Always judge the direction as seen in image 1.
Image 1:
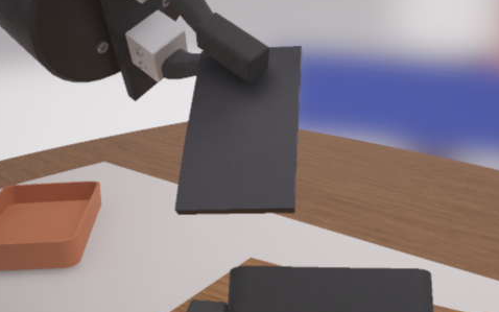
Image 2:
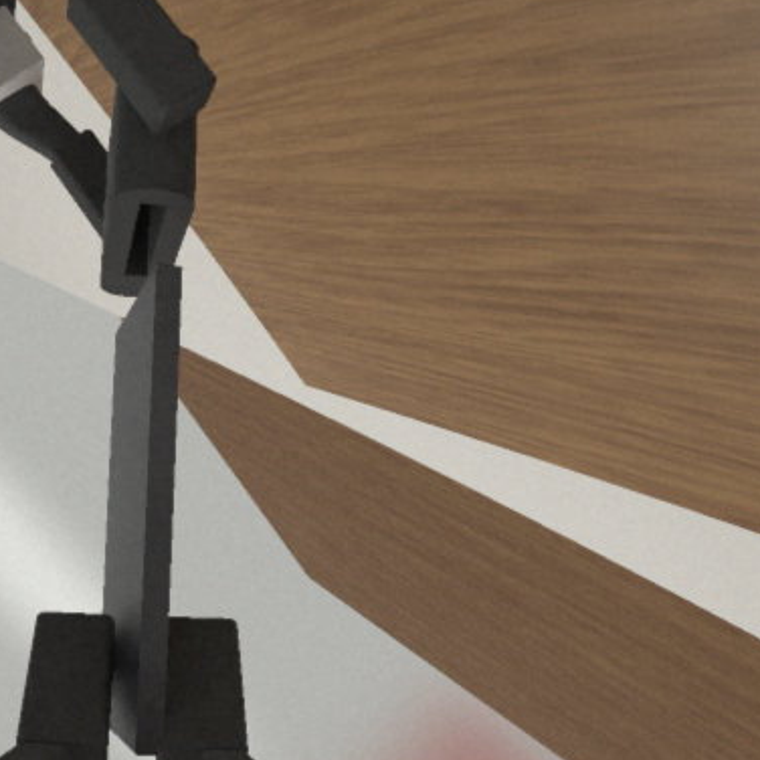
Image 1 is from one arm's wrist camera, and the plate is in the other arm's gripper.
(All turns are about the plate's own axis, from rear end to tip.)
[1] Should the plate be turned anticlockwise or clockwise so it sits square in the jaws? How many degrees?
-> clockwise, 10 deg
